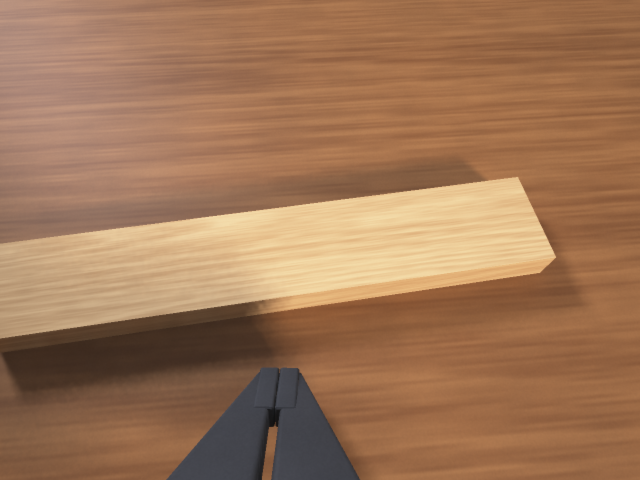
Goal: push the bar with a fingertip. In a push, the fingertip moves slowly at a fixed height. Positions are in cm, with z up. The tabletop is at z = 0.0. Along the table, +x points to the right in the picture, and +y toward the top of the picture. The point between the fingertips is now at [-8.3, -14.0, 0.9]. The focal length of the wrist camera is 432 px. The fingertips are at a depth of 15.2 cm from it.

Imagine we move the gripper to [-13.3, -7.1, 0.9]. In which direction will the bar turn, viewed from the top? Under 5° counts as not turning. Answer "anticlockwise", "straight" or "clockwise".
clockwise

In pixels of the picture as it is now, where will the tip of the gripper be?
[170, 211]

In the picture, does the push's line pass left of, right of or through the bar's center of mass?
Left of it

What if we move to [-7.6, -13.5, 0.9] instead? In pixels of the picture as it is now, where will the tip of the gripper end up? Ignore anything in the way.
[301, 363]

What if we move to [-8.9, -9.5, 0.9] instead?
[270, 263]
